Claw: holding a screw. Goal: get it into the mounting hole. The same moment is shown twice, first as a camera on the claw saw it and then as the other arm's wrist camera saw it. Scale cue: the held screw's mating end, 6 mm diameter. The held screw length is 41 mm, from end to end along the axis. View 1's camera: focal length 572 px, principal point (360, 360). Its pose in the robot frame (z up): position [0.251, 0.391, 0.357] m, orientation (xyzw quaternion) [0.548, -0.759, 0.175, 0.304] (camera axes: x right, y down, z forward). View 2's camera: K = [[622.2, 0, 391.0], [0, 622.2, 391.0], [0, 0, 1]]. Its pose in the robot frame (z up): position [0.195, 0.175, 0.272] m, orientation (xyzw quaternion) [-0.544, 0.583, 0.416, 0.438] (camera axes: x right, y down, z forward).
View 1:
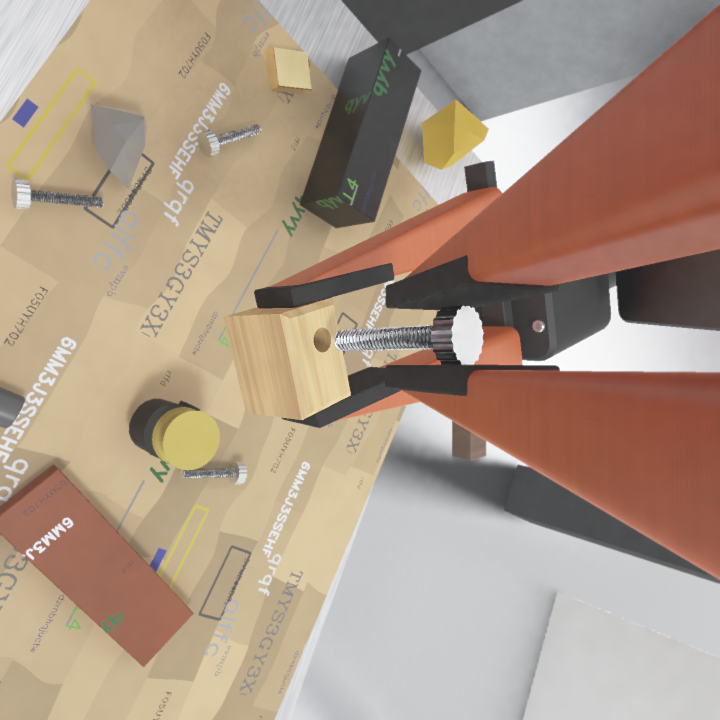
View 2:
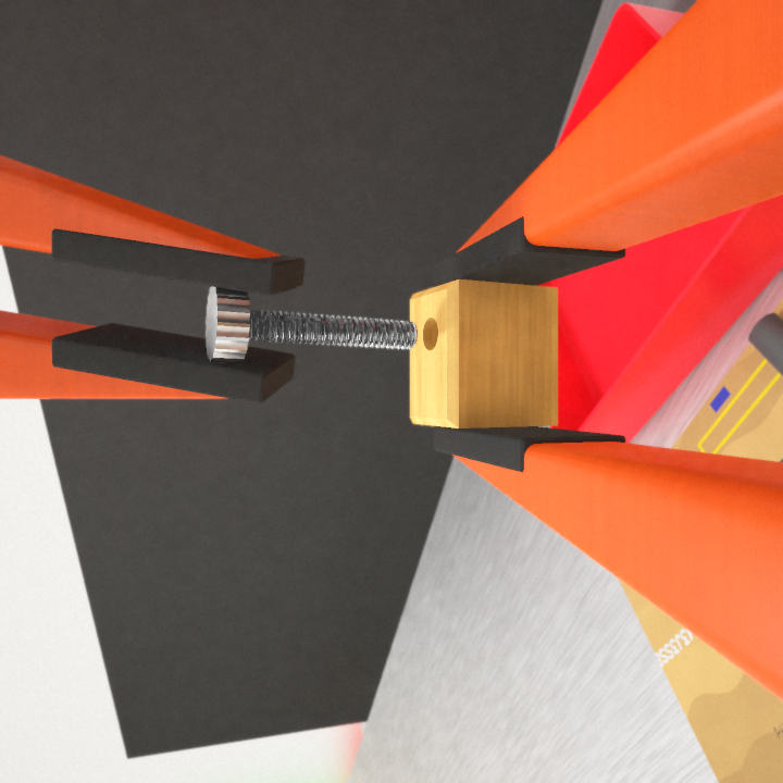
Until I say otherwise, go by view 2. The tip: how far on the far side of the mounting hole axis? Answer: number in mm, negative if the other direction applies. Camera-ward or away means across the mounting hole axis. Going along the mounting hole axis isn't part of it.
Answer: -1.8

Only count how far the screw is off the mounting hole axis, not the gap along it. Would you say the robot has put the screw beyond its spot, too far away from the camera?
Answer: No

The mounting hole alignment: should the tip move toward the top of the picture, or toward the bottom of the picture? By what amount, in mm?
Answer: up, 0.5 mm

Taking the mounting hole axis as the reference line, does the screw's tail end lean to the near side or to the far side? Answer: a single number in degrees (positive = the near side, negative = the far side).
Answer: 0
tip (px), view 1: (340, 340)
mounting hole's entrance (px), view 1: (322, 339)
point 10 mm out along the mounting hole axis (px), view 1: (348, 339)
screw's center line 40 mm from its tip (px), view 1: (466, 335)
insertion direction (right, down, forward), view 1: [-0.75, -0.02, 0.66]
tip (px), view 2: (411, 335)
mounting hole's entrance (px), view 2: (430, 334)
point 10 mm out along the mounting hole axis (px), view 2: (387, 332)
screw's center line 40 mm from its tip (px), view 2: (214, 322)
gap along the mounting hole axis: 5.3 mm
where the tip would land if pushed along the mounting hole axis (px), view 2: (434, 336)
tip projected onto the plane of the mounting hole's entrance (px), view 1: (327, 340)

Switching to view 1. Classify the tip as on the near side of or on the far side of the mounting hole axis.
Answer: far side

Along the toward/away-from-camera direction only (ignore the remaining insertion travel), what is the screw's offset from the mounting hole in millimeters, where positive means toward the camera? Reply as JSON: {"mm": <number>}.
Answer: {"mm": -1.8}

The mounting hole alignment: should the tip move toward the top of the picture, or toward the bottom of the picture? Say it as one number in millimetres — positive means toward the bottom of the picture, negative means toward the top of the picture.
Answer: -0.2
